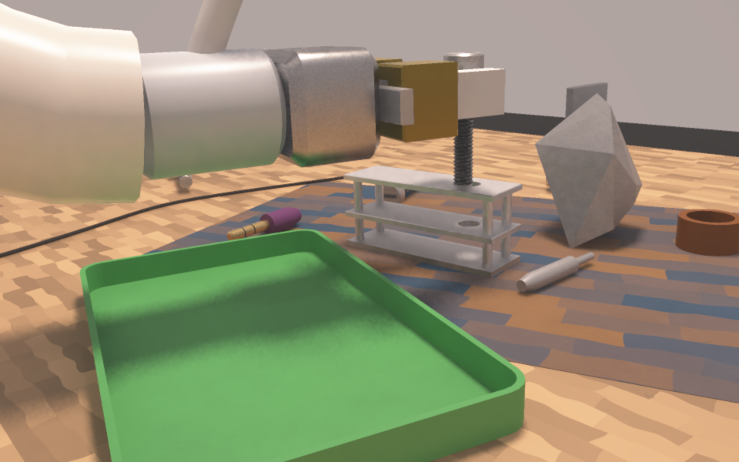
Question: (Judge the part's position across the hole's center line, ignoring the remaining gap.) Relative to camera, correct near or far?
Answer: Far
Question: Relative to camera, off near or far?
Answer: Near
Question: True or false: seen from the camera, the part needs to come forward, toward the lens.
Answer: False
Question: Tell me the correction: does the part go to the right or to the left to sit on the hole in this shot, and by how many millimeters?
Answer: To the right, 3.2 millimeters
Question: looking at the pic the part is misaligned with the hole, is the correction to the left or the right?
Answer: to the right
